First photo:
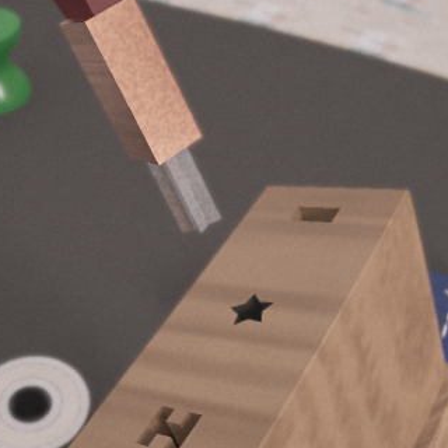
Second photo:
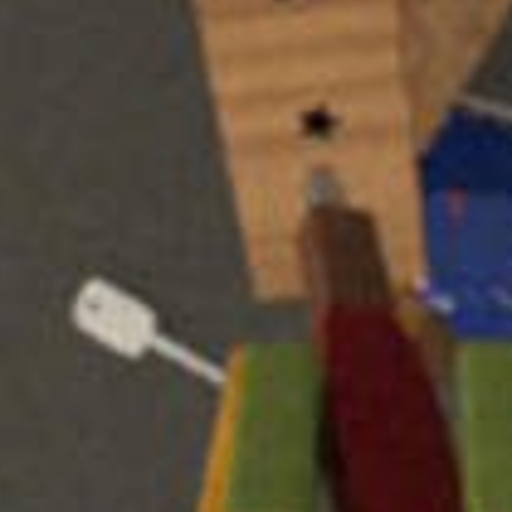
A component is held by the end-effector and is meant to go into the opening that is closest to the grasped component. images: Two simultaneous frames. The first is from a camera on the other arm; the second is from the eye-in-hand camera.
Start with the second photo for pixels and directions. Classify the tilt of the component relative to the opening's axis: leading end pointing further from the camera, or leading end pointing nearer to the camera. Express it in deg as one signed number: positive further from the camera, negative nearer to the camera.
-1
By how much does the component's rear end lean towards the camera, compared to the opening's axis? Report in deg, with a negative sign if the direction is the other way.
-1
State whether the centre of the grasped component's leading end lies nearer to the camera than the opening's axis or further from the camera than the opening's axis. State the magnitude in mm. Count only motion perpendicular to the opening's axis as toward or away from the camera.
nearer, 2 mm
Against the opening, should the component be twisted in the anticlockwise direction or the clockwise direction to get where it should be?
anticlockwise
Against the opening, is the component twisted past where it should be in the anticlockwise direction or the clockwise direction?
clockwise
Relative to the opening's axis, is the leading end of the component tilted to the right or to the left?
left
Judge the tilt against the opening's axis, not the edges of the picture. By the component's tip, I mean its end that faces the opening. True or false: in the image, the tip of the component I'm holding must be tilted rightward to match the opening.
True
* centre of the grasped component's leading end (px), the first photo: (202, 222)
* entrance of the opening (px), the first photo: (250, 310)
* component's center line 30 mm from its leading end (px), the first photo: (96, 13)
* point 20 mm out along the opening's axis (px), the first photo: (204, 193)
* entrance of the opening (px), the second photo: (318, 122)
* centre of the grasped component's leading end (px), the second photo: (320, 175)
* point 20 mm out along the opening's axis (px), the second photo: (321, 202)
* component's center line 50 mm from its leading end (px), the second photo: (384, 439)
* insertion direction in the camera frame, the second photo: [-0.06, -0.64, 0.77]
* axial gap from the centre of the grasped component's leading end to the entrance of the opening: 17 mm
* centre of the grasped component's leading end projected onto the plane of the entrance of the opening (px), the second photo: (317, 109)
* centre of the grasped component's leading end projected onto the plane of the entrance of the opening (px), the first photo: (242, 320)
